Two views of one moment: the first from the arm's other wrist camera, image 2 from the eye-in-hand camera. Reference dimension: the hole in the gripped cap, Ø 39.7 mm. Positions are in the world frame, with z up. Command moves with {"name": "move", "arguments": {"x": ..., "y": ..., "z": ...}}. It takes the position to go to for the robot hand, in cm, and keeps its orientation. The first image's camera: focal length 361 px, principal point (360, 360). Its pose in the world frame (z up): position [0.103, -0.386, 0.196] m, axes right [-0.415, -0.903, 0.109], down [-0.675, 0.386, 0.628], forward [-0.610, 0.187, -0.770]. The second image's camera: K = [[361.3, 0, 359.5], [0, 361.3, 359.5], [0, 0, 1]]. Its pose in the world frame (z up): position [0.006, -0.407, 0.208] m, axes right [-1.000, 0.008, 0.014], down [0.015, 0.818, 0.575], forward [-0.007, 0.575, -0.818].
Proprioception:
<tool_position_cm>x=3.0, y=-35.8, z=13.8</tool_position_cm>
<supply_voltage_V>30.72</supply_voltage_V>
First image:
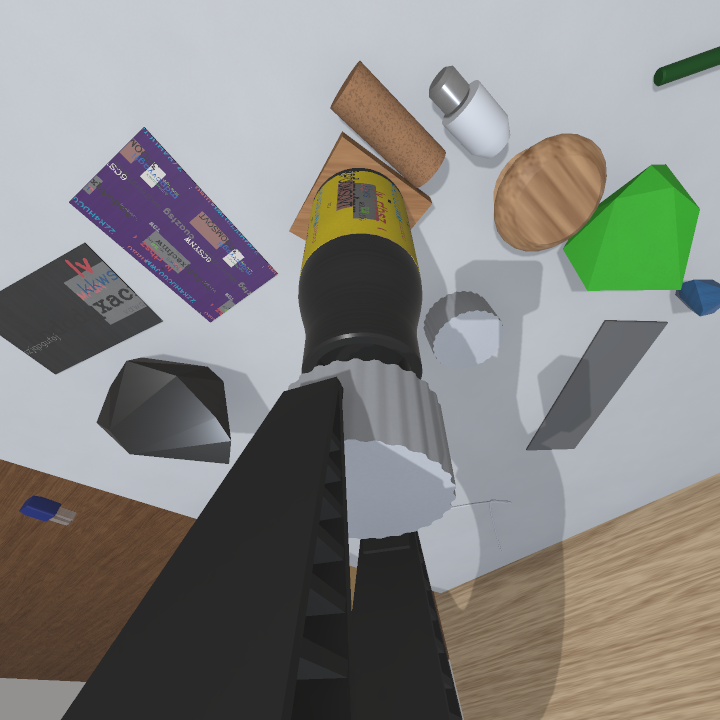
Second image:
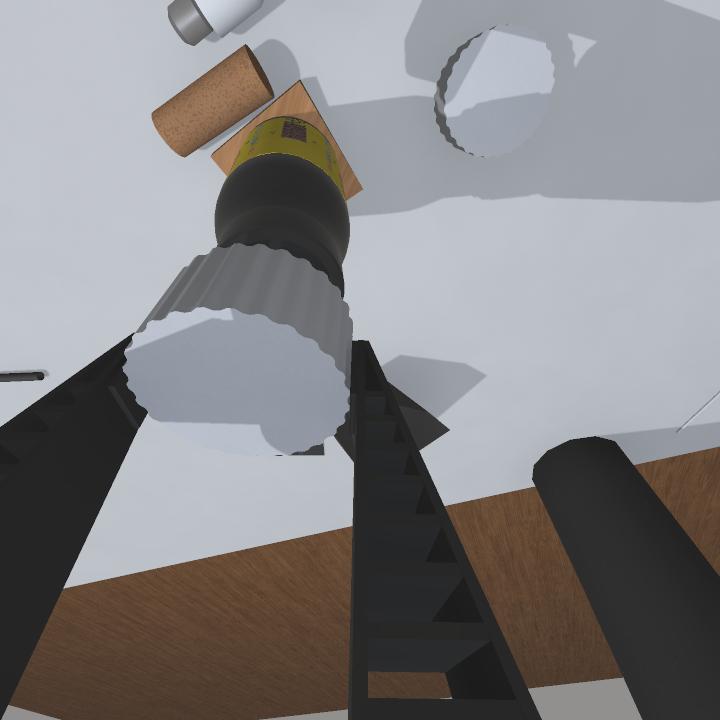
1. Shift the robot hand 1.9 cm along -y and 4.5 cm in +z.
{"name": "move", "arguments": {"x": 3.0, "y": -37.7, "z": 18.3}}
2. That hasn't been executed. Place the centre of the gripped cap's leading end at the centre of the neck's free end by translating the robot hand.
{"name": "move", "arguments": {"x": 2.9, "y": -36.0, "z": 12.1}}
